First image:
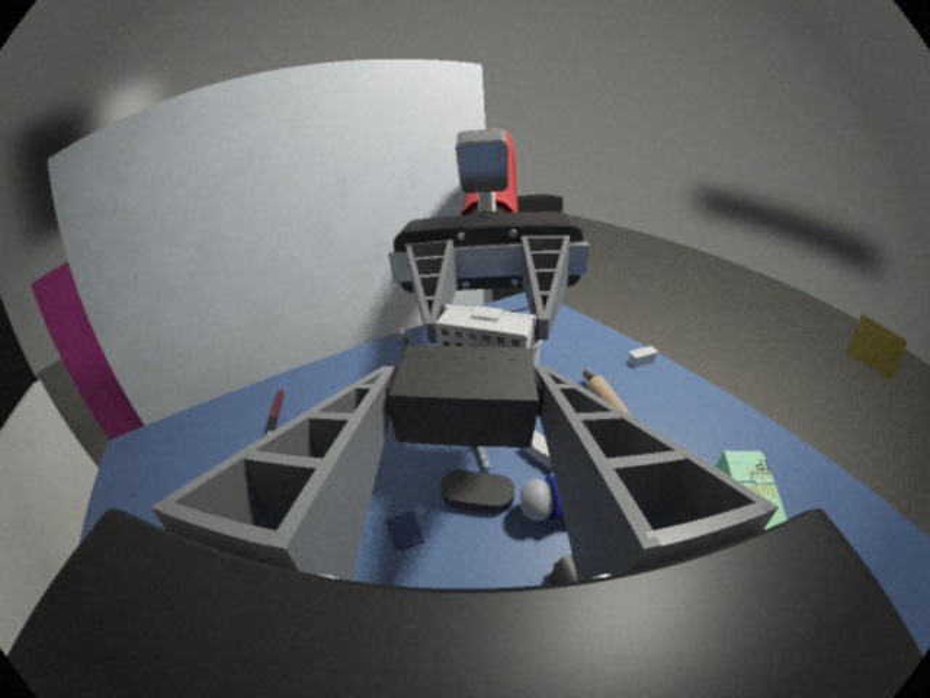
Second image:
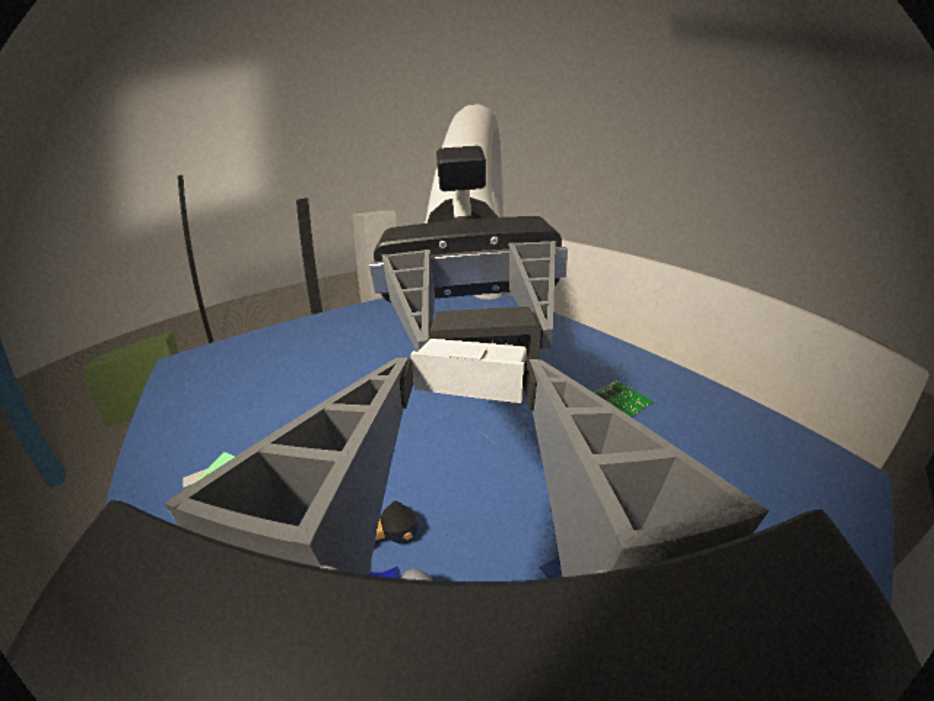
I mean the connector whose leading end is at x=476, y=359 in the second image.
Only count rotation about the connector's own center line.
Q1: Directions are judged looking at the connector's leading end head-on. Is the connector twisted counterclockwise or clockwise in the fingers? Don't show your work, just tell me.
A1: clockwise
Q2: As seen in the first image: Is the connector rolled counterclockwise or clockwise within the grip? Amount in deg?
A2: clockwise, 2 degrees
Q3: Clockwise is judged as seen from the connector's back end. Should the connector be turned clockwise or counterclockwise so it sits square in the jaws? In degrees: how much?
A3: clockwise, 2 degrees
